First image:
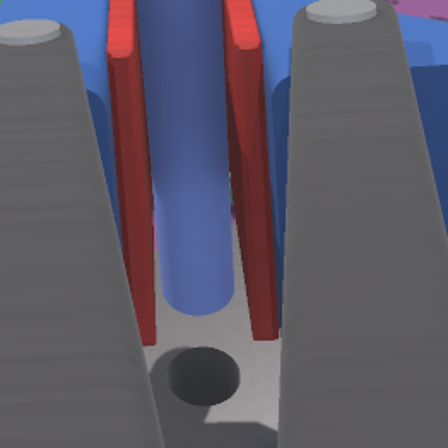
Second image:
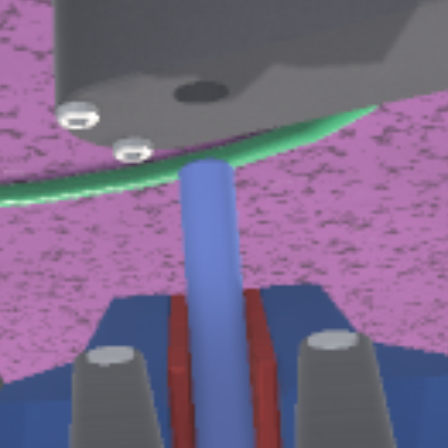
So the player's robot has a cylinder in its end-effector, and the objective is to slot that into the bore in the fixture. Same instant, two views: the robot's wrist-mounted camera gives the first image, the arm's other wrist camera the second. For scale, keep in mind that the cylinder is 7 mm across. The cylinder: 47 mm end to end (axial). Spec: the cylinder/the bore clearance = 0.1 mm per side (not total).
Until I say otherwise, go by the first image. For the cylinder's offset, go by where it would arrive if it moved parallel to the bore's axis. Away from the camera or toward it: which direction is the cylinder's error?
Away from the camera.
